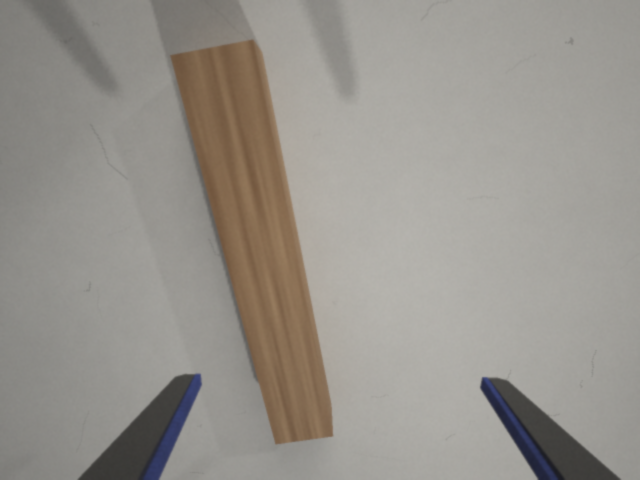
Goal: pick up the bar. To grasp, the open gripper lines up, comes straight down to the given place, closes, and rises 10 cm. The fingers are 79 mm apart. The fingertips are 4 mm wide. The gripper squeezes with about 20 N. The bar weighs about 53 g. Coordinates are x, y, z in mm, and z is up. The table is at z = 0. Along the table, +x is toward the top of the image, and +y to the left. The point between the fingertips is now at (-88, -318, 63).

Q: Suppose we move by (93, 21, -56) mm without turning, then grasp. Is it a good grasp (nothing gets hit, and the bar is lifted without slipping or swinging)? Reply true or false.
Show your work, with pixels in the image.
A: Open fingertips: (164, 52) and (386, 58)
Their height above the table: 7 mm
Way in: clear.
The fingers overlap it by 13 mm from their tips.
They only catch its edge, so the first finger pushes it aside.
Answer: false

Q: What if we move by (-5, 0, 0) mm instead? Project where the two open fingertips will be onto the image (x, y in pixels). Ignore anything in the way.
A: (203, 392) and (478, 395)

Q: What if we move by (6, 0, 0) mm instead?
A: (199, 361) and (483, 364)
